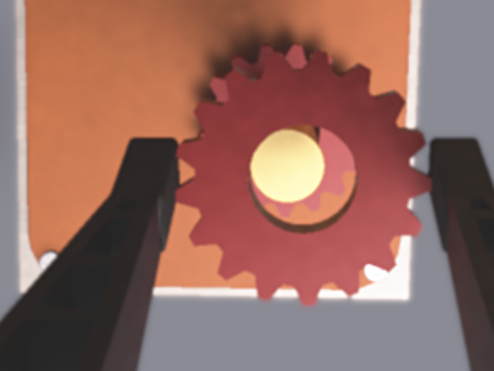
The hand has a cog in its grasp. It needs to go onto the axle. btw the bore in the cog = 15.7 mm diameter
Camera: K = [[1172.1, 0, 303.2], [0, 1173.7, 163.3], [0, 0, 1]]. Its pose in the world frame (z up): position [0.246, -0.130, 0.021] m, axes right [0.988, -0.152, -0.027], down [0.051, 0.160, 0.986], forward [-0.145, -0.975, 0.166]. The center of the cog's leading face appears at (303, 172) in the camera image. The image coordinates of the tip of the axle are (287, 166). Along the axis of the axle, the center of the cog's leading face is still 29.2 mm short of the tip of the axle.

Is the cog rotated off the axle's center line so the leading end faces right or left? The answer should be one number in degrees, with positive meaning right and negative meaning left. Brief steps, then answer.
Leading end at (303, 172)
10 mm back along its center line: (302, 181)
If it were straight, that would be at (305, 184)
The difference has a component of 2.4 px left
At about 7.07 px/mm, that's 2.4 / 7.07 = 0.3 mm
Its rear end leans asin(0.3 / 10) = 2° that way, so its leading end points right
So: 2

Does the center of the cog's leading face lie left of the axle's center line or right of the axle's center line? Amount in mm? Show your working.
Leading end at (303, 172), axle at (287, 166)
Gap along the axis ≈ 29.2 mm
Pushed straight on, it lands at (297, 143)
Its miss has a component of 10.1 px right
Scale that way ≈ 5.73 px/mm
Offset = 10.1 / 5.73 = 1.8 mm
So: 1.8 mm right

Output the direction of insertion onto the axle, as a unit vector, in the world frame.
[-0.19, -0.98, 0.00]

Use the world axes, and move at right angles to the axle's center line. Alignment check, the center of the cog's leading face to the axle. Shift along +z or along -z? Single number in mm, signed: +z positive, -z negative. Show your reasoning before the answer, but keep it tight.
Move right ≈ -1.8 mm, along [0.98, -0.19, -0.03]
Move down in the image ≈ 4.0 mm, along [0.03, 0.00, 1.00]
z: -1.8 × -0.03 + 4.0 × 1.0 = 4.1 mm
So: 4.1

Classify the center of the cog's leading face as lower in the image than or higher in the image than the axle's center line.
higher

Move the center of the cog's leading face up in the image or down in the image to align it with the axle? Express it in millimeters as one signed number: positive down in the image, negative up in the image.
4.0

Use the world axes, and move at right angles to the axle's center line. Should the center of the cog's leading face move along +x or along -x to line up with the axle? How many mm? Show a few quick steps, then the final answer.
Move right ≈ -1.8 mm, along [0.98, -0.19, -0.03]
Move down in the image ≈ 4.0 mm, along [0.03, 0.00, 1.00]
x: -1.8 × 0.98 + 4.0 × 0.03 = -1.6 mm
So: 1.6 mm -x

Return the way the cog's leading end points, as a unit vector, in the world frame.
[-0.15, -0.99, 0.06]

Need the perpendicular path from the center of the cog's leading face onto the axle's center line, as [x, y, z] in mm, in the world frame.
[-1.6, 0.3, 4.0]

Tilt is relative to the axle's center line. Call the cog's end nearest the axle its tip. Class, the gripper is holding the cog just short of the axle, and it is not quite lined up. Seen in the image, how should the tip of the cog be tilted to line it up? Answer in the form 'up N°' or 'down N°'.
up 3°

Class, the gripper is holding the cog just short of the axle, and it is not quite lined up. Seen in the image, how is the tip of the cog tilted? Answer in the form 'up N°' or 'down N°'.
down 3°

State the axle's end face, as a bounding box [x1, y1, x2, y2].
[251, 130, 323, 201]

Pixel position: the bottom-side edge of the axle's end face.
(287, 201)

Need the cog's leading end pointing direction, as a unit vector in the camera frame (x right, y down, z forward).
[0.00, -0.11, 0.99]

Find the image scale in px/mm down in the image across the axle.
5.6
